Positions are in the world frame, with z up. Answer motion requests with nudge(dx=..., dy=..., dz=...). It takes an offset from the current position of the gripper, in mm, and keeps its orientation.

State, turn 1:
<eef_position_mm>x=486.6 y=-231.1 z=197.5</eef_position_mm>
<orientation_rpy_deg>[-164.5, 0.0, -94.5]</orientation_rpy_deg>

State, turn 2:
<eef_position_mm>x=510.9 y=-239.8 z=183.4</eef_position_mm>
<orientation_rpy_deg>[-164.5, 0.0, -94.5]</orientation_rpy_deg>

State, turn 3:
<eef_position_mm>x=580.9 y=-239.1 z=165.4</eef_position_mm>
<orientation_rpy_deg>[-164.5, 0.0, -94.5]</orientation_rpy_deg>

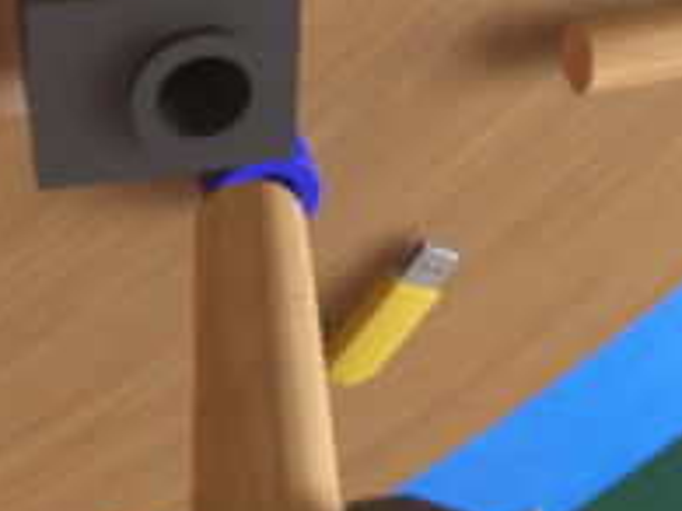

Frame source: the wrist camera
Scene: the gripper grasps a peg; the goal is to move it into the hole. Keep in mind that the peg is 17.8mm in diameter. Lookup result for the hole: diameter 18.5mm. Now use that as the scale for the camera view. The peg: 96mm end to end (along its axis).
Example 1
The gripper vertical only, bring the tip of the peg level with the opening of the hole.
nudge(dx=0.0, dy=0.0, dz=-38.3)
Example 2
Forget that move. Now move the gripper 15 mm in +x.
nudge(dx=15.0, dy=0.0, dz=0.0)
